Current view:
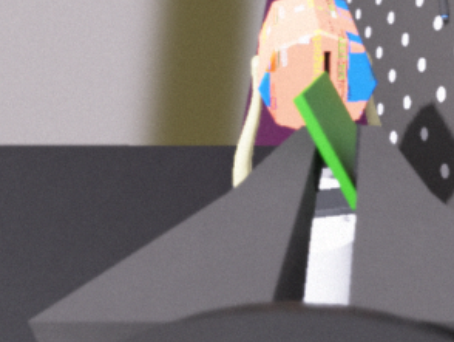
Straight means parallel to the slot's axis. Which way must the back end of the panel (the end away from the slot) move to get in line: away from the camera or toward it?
Away from the camera
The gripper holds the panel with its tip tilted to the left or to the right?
The tip is tilted to the right.
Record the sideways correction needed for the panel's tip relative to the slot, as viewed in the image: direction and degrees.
Left, 5°
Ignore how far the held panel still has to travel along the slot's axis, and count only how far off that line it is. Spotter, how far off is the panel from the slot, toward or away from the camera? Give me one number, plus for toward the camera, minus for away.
+5 mm
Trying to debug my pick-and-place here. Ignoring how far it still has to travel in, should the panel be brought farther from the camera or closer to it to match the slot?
Farther
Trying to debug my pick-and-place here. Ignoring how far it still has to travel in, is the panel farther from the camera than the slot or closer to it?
Closer
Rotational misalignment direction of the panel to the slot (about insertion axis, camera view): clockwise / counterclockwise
counterclockwise
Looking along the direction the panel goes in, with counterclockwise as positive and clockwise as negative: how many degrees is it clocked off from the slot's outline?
29°
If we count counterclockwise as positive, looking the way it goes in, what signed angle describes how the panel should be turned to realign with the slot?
-29°
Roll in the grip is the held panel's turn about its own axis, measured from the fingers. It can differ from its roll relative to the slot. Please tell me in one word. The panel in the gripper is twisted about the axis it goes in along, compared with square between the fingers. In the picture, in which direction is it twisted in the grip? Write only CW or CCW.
CCW
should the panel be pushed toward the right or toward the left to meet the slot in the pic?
toward the left
